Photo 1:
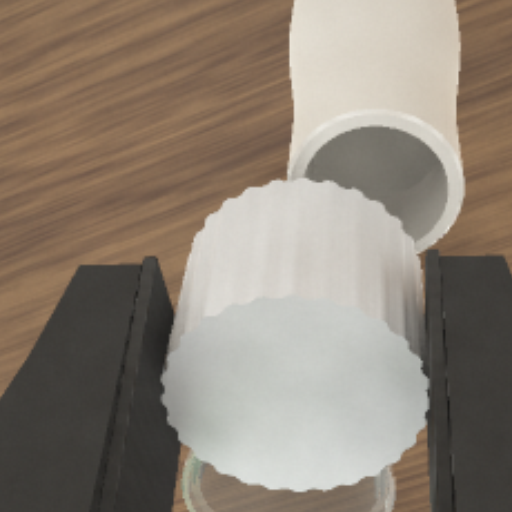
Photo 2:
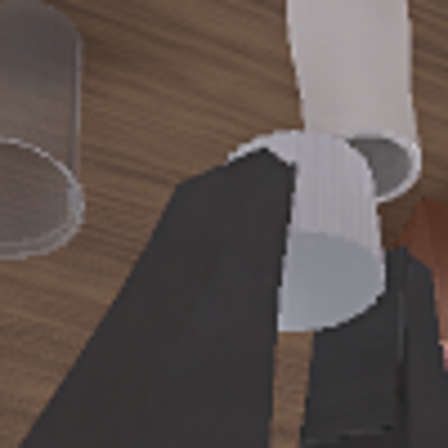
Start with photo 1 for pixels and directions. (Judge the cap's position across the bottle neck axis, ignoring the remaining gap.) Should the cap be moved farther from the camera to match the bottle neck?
No
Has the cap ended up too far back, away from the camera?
Yes
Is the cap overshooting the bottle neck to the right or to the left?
left
